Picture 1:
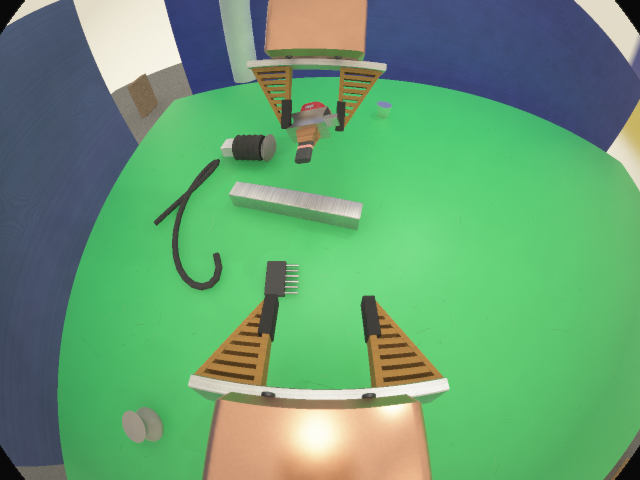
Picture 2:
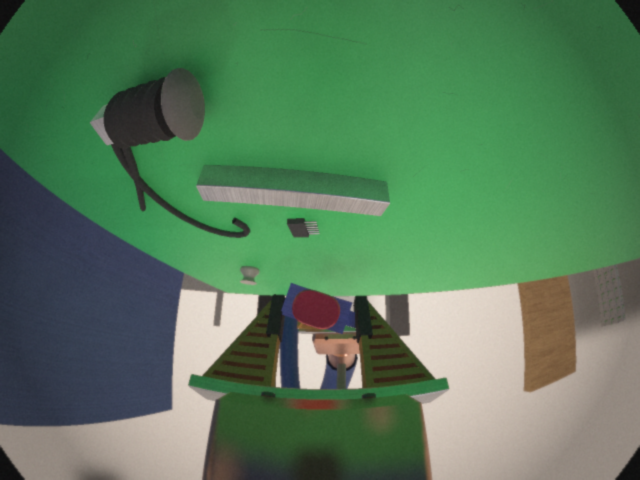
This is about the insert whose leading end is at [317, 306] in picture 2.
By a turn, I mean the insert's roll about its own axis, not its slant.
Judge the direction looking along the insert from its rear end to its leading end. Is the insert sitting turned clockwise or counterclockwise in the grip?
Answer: clockwise
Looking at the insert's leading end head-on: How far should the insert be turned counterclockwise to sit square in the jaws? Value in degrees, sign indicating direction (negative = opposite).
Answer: -17.2
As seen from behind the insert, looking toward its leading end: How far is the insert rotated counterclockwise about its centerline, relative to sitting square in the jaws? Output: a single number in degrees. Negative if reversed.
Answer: -17.2
